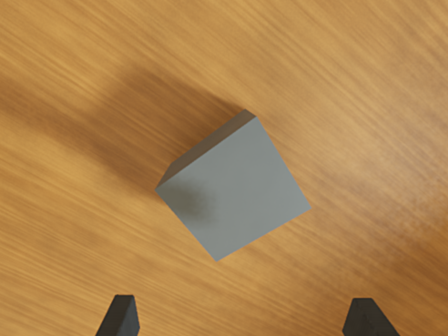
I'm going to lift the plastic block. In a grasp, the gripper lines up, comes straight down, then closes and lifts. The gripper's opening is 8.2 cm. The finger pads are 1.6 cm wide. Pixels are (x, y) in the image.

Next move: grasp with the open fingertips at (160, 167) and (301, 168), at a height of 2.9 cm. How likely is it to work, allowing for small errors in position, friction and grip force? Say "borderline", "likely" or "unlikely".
borderline
